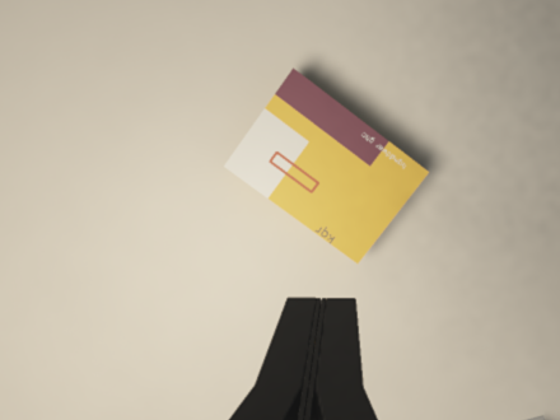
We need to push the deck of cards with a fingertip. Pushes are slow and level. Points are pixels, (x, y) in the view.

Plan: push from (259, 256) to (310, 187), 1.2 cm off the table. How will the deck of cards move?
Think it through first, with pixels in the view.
In the view, it goes mostly up.
The center of mass is at (328, 168).
The push's line passes through the center of mass.
Pushing up, through the center of mass, slides it with almost no turn.
Answer: It slides along with almost no turn.
